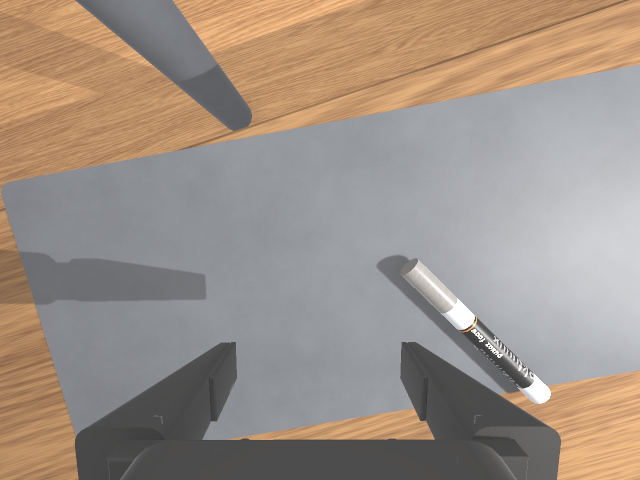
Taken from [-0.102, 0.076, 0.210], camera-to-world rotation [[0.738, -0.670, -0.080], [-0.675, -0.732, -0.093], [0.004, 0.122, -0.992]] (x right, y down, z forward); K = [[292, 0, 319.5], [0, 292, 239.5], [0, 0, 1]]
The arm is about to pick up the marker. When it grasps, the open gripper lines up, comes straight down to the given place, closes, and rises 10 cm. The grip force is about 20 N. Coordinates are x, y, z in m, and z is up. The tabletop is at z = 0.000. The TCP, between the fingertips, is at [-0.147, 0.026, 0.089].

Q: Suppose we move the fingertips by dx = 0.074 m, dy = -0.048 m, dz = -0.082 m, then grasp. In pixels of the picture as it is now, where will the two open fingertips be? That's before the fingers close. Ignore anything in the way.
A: [390, 279] and [491, 279]

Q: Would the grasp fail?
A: No.

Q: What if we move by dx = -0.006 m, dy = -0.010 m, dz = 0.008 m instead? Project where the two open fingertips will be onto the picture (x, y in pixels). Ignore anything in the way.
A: [236, 395] and [408, 395]

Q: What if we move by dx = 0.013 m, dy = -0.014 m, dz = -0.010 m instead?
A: [282, 352] and [434, 352]

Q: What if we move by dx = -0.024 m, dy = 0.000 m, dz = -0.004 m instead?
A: [202, 388] and [359, 388]

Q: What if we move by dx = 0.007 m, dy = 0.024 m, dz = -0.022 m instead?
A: [226, 294] and [368, 294]

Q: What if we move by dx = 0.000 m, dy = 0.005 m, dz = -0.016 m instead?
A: [238, 335] and [384, 335]

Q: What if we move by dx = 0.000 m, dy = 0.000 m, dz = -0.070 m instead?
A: [265, 304] and [371, 304]
